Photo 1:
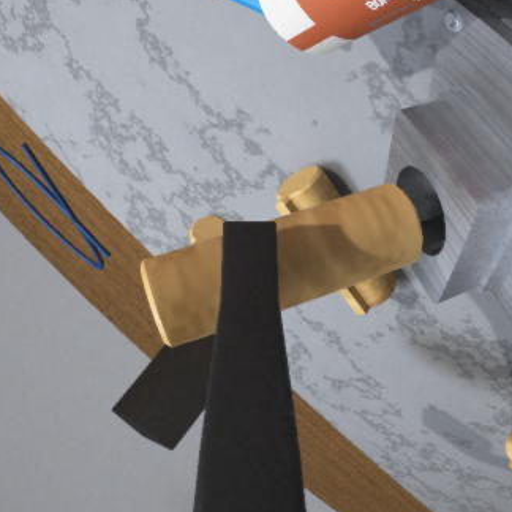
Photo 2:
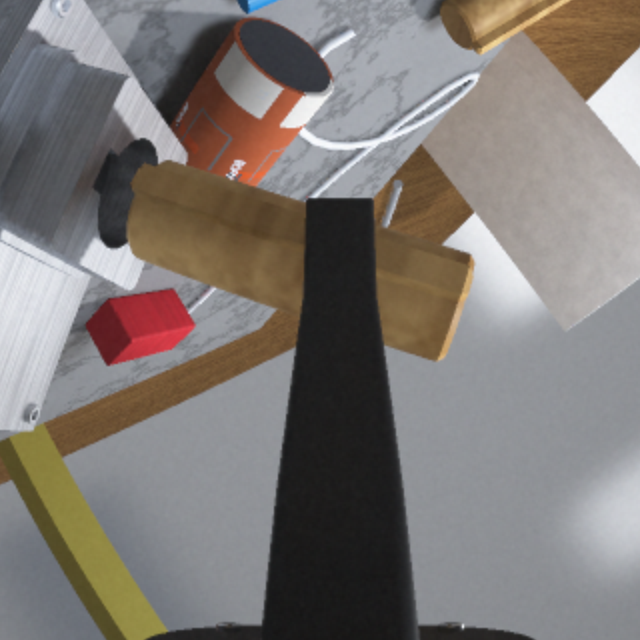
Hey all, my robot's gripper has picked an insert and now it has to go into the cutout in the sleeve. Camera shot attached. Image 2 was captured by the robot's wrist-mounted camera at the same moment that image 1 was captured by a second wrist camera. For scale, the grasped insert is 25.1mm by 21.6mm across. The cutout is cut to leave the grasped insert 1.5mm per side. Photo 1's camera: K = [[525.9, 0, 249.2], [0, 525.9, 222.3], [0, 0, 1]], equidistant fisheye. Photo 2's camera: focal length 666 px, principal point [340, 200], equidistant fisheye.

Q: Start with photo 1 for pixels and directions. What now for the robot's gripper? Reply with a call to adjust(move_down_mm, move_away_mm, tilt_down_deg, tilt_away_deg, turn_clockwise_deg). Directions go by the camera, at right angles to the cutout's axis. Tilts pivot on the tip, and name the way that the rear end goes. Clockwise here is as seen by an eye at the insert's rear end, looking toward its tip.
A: adjust(-1.2, 0.7, 0, 0, -11)
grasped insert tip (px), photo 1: [402, 222]
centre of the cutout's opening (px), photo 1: [419, 211]
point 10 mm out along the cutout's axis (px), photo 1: [386, 222]
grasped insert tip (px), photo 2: [151, 208]
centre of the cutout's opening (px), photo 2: [129, 194]
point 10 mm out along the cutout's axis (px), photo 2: [170, 208]
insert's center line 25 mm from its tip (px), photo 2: [260, 245]
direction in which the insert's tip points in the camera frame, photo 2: [-0.94, -0.29, 0.16]
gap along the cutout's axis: 6 mm
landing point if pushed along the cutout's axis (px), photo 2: [127, 199]
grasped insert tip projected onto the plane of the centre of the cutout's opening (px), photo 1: [422, 215]
